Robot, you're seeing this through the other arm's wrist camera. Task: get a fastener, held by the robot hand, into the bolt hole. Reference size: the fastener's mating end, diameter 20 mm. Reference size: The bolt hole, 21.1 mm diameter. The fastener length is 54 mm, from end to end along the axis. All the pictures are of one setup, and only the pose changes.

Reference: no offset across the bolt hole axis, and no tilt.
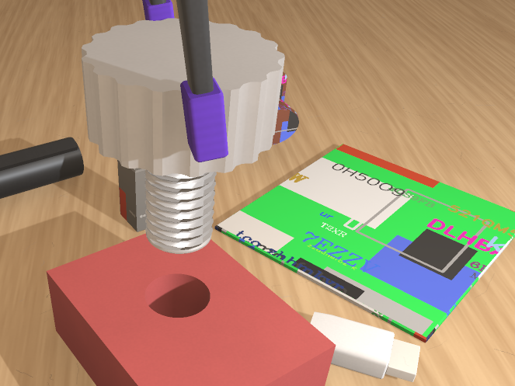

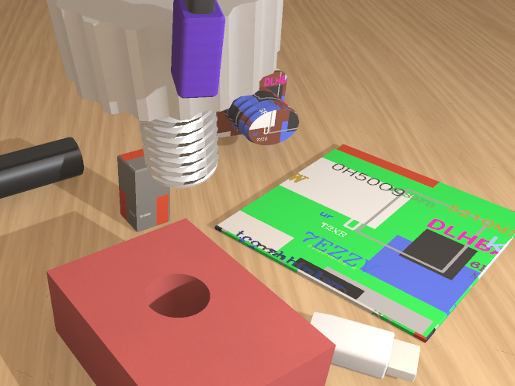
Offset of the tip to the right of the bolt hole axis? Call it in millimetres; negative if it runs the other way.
0.4
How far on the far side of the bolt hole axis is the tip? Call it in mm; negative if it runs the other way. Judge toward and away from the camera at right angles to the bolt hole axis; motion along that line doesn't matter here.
-0.1
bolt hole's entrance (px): [177, 294]
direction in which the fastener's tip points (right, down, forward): [0.06, 0.59, 0.81]

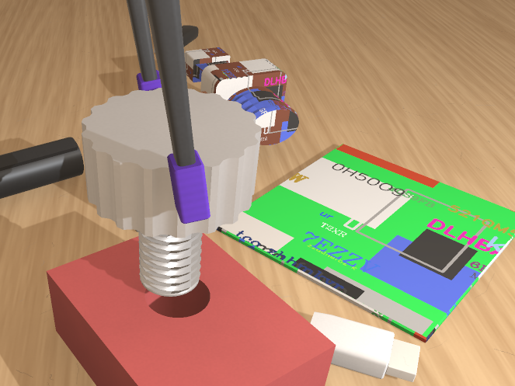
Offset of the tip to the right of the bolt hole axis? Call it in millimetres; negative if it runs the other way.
-2.6
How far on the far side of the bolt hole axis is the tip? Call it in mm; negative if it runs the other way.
5.8
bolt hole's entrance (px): [177, 294]
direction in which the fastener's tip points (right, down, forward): [-0.03, 0.76, 0.65]

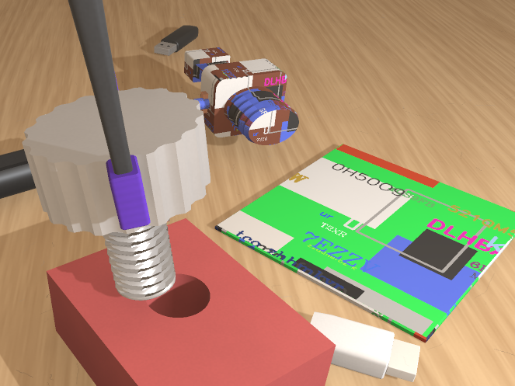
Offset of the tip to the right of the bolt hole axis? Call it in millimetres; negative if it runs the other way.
-10.1
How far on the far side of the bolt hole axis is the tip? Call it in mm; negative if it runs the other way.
1.8
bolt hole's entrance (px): [177, 294]
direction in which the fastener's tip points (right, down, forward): [0.12, 0.79, 0.61]

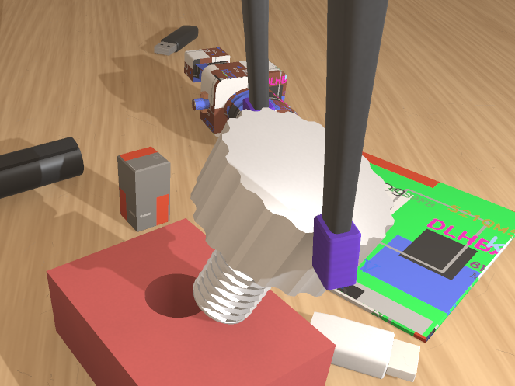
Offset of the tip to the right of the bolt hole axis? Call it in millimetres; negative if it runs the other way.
13.8
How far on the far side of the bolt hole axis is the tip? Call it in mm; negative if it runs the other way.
-5.4
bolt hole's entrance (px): [177, 294]
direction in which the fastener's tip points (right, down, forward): [-0.37, 0.61, 0.70]

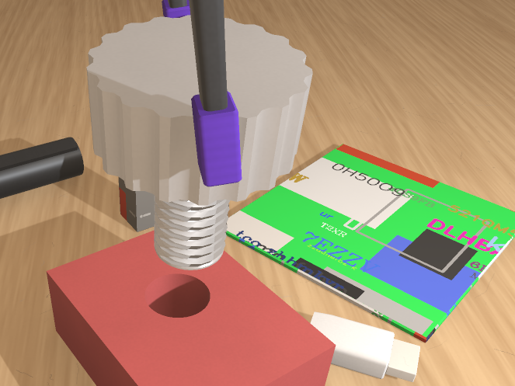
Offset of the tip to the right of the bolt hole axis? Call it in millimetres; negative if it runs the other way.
3.1
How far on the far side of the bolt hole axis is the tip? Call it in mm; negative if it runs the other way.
-10.6
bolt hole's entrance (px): [177, 294]
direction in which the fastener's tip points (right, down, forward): [-0.04, 0.70, 0.71]

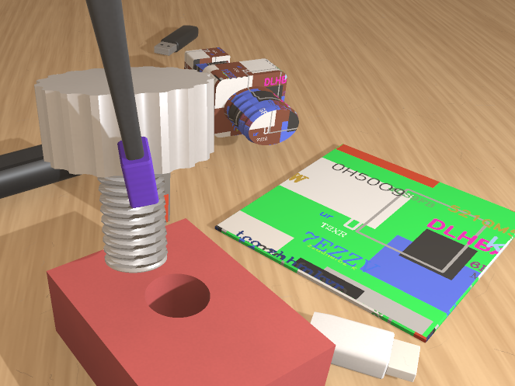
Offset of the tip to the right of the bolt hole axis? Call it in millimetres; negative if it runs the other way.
-12.9
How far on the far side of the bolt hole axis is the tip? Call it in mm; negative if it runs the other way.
3.1
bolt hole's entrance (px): [177, 294]
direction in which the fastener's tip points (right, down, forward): [0.02, 0.89, 0.46]

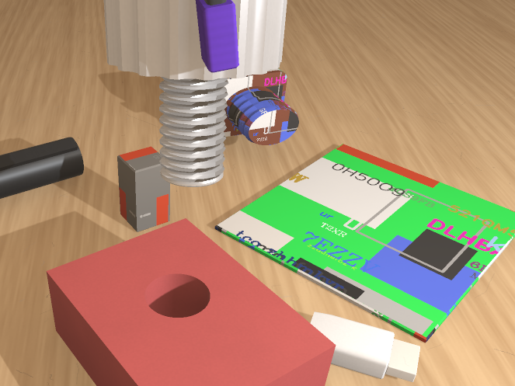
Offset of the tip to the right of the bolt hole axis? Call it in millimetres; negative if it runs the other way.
3.3
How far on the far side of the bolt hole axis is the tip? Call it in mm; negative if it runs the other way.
16.9
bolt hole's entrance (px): [177, 294]
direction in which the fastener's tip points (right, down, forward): [-0.01, 0.85, 0.52]
